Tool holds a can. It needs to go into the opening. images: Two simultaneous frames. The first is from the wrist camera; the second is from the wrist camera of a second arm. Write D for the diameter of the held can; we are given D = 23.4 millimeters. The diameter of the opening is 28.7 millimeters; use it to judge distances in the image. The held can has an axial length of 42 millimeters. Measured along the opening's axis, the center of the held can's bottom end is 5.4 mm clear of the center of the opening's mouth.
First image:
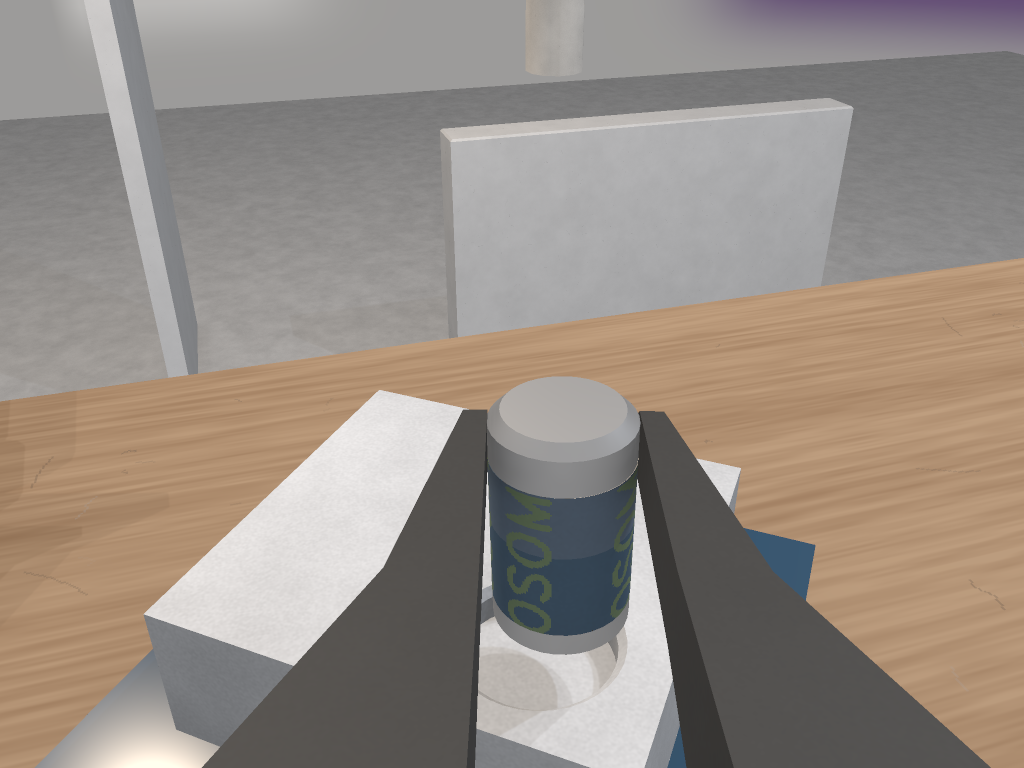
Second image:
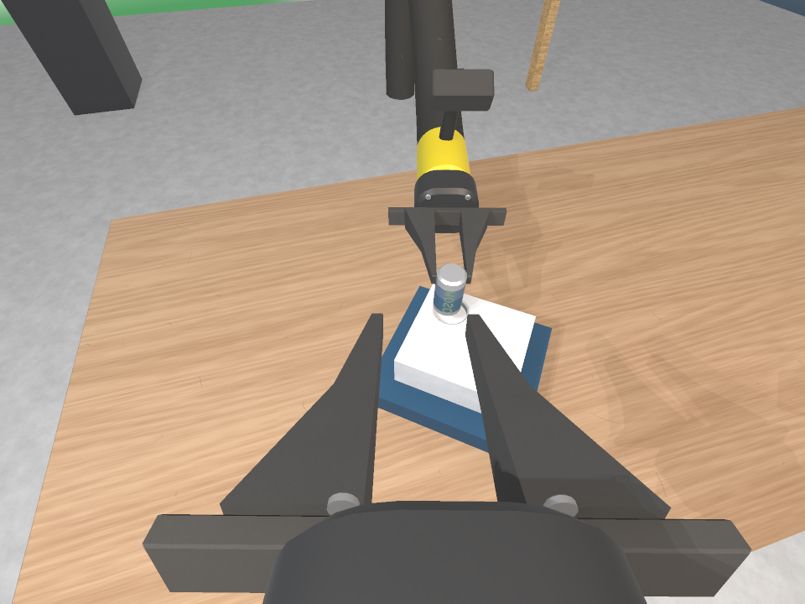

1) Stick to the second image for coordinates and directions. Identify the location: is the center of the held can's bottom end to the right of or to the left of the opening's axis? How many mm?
left, 4 mm

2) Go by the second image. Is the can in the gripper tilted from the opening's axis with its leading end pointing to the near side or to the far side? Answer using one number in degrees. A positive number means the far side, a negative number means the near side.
0

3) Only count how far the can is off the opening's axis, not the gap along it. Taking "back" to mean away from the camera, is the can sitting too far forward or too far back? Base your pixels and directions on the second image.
too far forward

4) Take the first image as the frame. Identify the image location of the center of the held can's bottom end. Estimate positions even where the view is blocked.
(560, 612)

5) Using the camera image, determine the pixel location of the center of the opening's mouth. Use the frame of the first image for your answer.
(537, 637)

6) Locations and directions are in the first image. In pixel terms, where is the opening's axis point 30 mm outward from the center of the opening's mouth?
(539, 501)

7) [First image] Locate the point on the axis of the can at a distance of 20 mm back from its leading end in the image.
(561, 521)

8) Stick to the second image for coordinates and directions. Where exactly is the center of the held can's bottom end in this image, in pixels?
(446, 306)

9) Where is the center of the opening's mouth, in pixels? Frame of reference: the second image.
(450, 309)

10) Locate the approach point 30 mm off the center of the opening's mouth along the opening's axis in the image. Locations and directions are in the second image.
(454, 286)

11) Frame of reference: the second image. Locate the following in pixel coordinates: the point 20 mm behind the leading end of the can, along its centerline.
(449, 290)

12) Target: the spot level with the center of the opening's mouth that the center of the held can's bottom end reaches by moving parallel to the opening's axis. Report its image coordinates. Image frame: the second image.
(446, 310)

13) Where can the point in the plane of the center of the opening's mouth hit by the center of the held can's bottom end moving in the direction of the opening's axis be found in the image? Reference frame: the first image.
(559, 634)

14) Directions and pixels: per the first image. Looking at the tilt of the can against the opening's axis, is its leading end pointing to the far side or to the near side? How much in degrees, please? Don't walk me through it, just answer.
0°

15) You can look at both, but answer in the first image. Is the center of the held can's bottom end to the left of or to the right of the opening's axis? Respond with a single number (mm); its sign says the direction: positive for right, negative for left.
4
